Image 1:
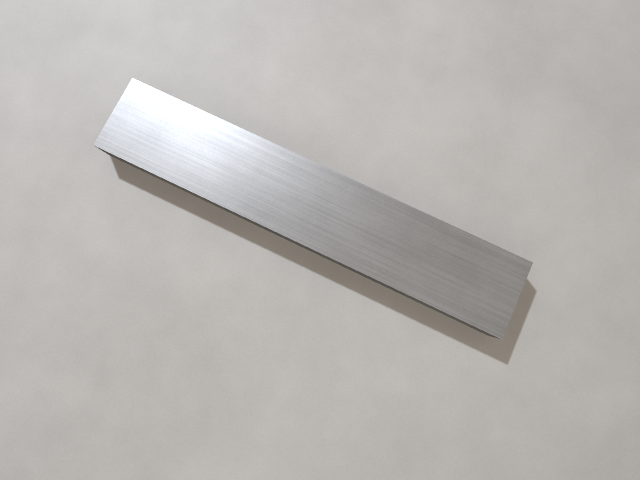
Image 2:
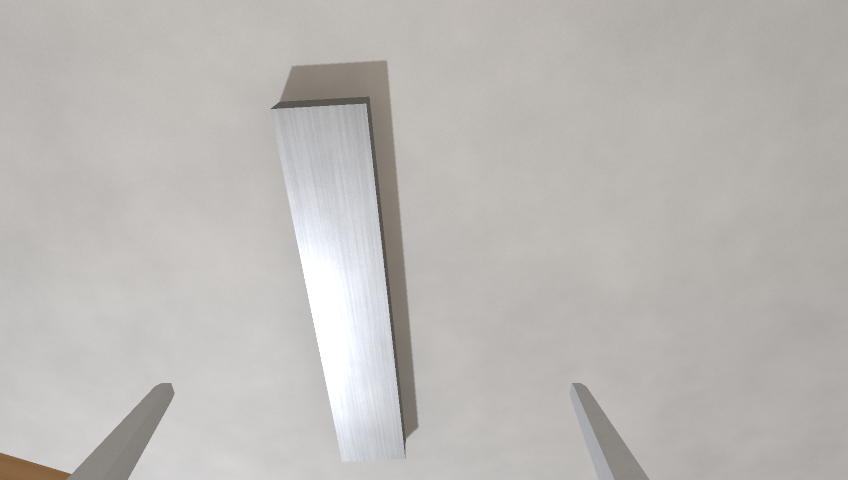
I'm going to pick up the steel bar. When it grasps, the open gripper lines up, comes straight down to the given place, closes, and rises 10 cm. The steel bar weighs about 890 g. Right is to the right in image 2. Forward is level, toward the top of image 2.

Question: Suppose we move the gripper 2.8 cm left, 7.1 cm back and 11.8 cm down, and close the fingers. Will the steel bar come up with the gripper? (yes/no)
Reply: yes

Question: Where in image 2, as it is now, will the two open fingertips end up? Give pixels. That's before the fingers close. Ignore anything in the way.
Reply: (258, 319) and (432, 320)
